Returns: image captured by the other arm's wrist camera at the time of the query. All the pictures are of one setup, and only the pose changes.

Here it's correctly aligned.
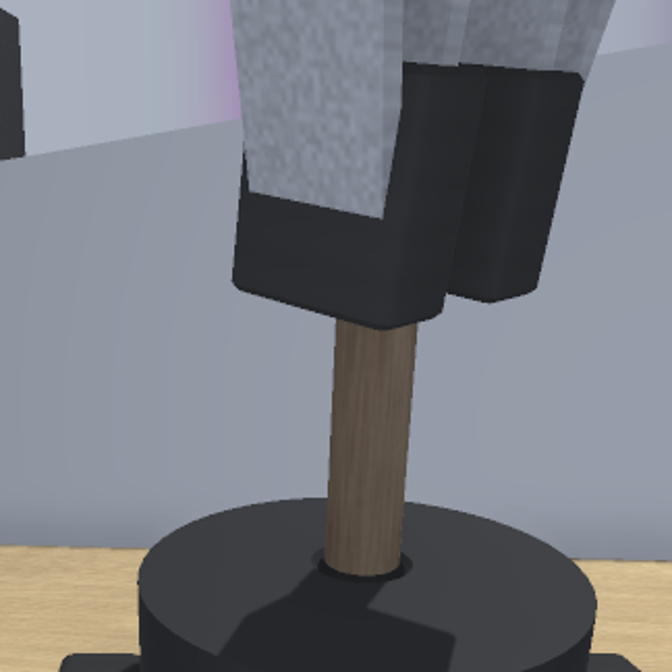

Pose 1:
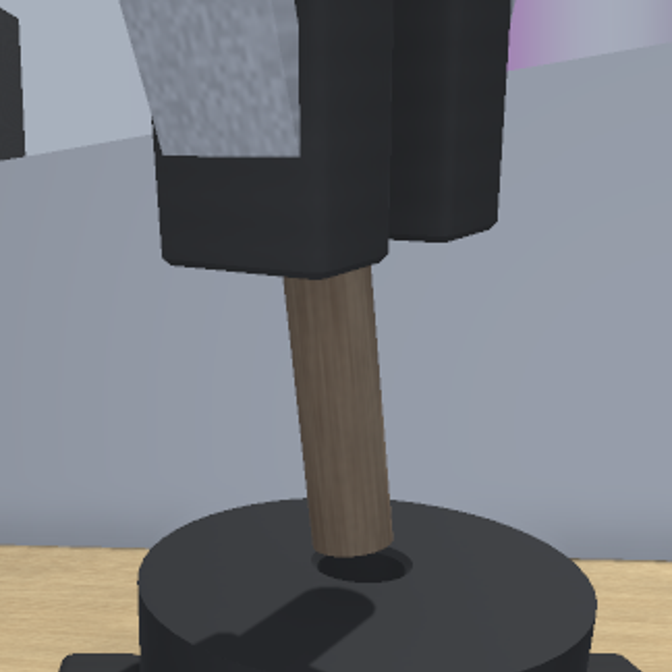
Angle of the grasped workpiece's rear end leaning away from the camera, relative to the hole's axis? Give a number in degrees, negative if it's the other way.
+1

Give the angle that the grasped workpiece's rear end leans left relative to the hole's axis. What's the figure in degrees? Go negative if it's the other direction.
+8

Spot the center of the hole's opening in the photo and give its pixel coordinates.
(361, 561)

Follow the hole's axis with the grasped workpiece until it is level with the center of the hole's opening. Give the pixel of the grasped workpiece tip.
(349, 588)

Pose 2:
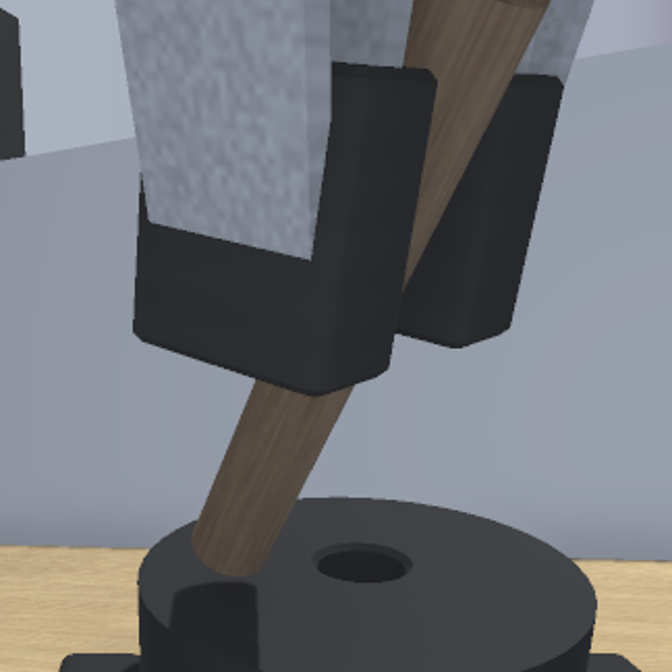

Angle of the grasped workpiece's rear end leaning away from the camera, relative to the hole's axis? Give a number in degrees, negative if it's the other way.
-24

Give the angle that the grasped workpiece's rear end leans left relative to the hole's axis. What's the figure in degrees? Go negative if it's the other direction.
-19

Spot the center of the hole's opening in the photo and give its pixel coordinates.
(361, 561)

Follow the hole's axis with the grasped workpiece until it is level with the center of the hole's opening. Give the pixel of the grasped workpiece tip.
(228, 580)

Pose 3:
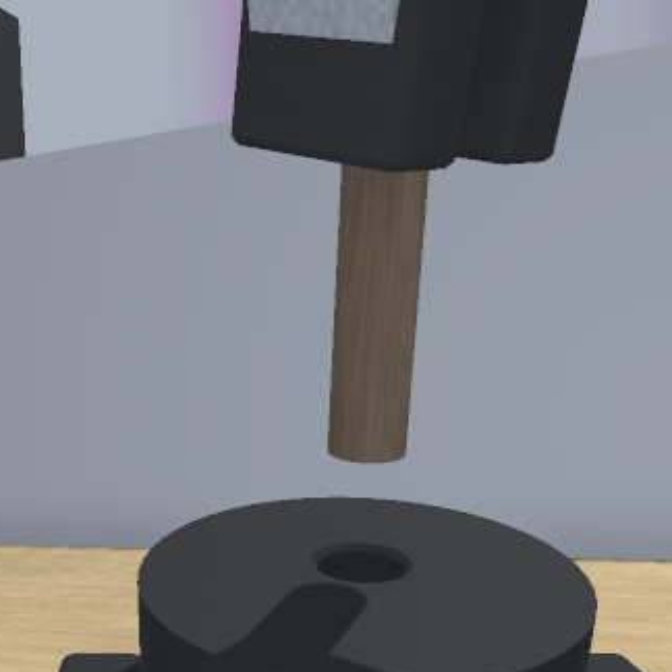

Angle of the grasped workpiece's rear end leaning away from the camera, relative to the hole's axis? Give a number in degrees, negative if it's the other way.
0

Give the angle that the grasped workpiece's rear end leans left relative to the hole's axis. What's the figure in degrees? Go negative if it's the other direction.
0

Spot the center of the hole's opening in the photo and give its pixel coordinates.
(361, 561)

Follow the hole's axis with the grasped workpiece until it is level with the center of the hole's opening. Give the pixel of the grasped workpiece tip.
(359, 563)

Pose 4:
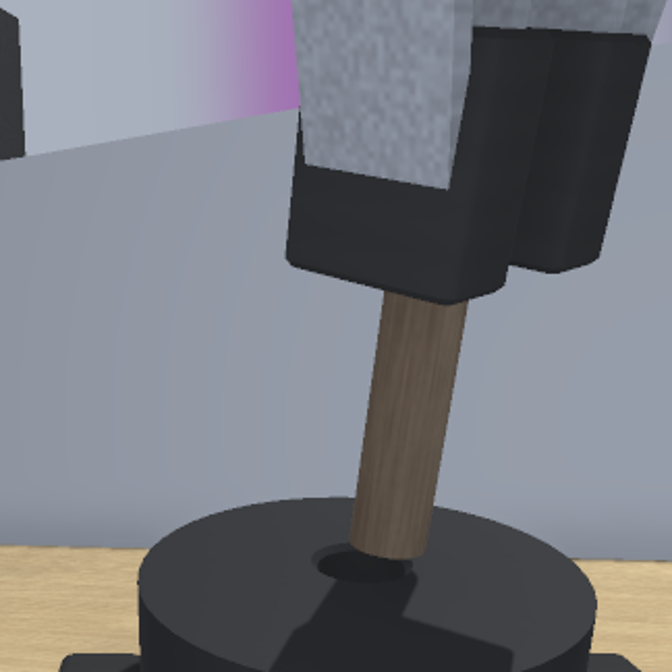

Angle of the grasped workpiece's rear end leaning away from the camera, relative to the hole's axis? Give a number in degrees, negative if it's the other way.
+1

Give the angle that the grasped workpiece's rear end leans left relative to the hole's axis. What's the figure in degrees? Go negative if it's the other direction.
-4

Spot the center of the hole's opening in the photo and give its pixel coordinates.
(361, 561)

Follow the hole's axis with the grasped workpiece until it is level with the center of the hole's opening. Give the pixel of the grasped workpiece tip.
(385, 569)
